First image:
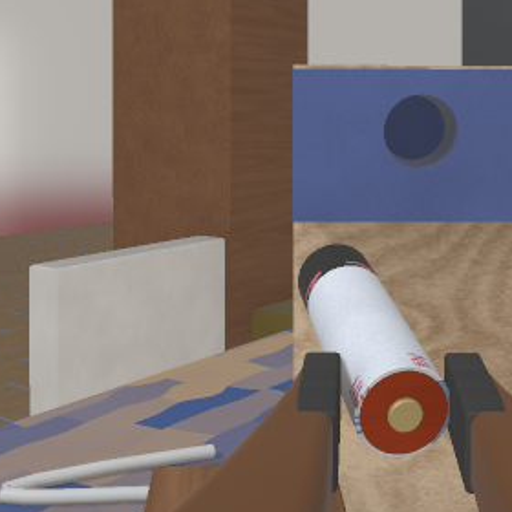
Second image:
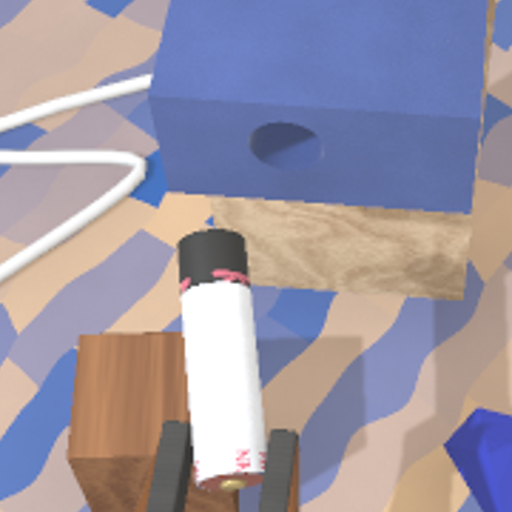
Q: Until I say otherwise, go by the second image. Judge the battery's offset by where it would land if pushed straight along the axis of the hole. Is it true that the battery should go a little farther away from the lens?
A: No
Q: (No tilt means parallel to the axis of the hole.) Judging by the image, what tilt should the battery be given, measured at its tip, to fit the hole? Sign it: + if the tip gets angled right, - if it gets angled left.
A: 14°
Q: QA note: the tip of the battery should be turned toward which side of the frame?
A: Right
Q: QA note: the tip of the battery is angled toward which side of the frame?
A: Left
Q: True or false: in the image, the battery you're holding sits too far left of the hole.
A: True
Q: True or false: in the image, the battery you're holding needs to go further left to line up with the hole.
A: False
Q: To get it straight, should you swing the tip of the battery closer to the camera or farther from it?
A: farther
